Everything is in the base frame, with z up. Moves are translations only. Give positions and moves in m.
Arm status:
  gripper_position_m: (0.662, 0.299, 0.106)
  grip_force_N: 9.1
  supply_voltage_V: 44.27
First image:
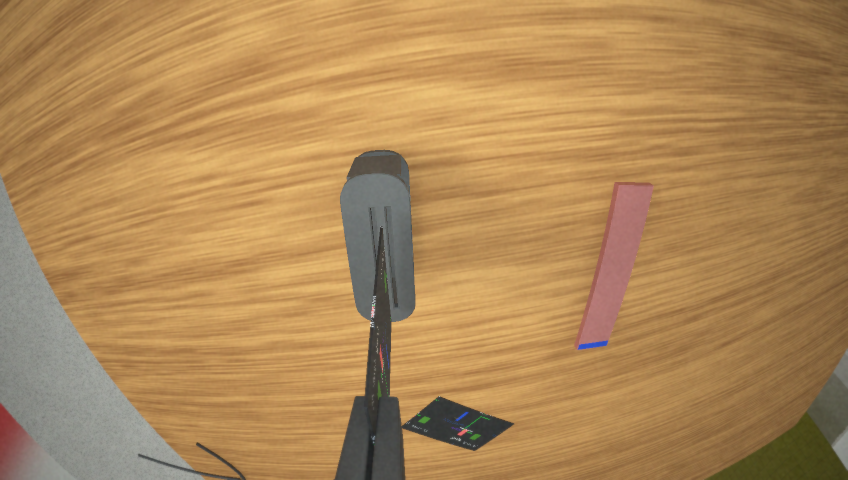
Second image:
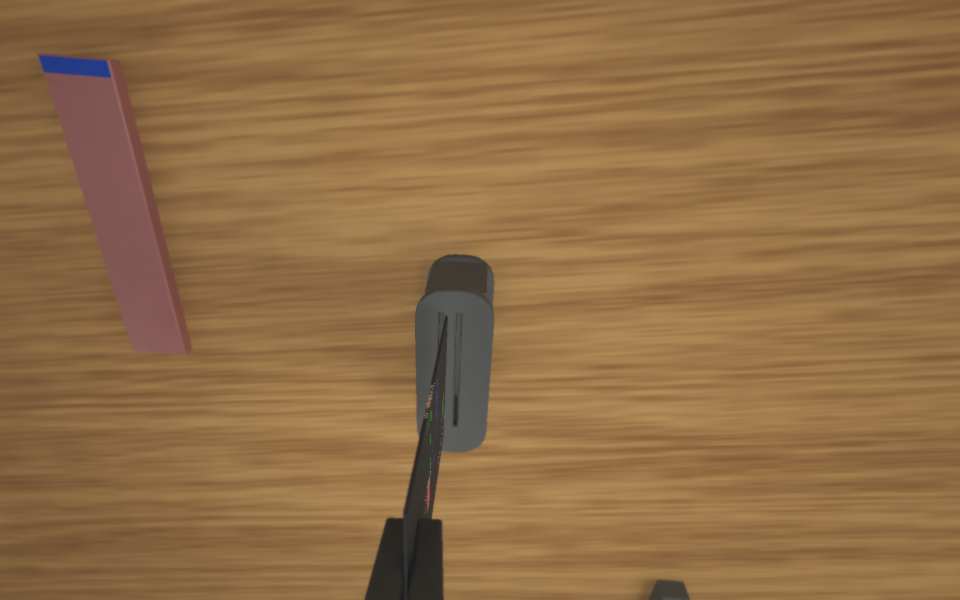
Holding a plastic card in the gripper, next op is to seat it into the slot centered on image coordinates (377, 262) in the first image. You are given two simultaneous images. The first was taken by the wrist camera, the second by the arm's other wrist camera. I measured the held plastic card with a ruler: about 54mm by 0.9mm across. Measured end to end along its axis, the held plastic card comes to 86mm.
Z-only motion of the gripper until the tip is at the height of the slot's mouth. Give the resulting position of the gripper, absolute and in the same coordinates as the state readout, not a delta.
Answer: (0.662, 0.299, 0.098)

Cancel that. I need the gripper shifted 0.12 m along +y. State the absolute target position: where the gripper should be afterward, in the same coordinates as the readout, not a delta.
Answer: (0.662, 0.419, 0.106)
